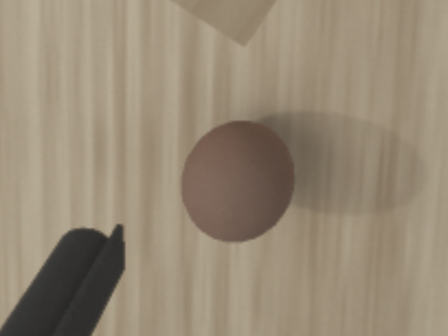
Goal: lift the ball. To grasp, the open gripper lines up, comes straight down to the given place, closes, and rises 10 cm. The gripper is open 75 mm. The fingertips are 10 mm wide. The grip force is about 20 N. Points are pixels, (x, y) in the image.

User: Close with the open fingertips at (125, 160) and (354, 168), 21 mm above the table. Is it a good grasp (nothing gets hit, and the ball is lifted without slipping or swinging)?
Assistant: Yes.
